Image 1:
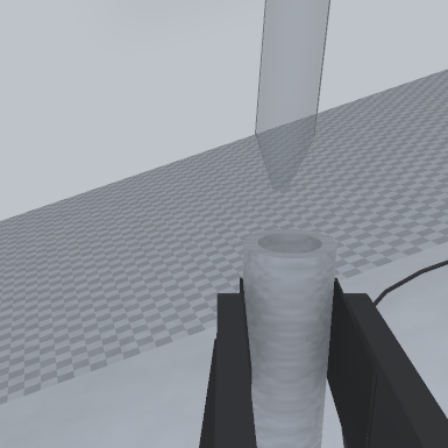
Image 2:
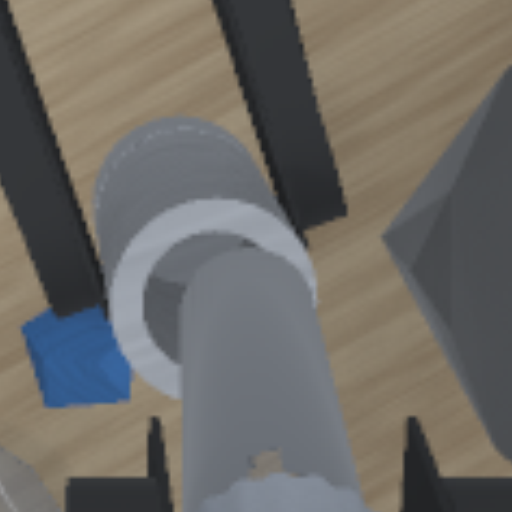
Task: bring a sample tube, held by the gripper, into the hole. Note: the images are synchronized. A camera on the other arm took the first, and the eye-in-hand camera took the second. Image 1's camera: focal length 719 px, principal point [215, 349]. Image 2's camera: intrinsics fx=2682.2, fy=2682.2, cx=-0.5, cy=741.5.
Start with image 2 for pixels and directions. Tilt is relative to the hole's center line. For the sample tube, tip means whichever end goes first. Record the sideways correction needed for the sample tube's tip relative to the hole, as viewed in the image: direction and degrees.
Left, 3.3°

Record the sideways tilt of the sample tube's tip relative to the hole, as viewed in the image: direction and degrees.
Right, 3.3°

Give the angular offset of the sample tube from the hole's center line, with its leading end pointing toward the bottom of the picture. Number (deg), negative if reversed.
0.1

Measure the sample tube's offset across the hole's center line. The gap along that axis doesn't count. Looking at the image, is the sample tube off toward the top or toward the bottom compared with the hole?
It's off toward the top of the image.

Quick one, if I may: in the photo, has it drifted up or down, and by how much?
Up, 3.2 mm
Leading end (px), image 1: [279, 189]
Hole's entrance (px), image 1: [289, 242]
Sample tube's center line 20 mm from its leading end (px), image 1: [290, 73]
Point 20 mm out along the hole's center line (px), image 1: [295, 136]
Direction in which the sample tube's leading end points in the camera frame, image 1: [-0.05, 0.88, 0.46]
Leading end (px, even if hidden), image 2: [244, 291]
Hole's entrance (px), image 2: [213, 302]
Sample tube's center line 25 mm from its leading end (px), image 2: [252, 357]
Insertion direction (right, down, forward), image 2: [0.00, -0.35, 0.94]
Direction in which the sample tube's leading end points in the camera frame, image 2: [0.06, -0.35, 0.93]
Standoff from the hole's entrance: 11.0 mm
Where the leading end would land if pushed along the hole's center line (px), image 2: [233, 266]
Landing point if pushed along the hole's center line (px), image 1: [277, 246]
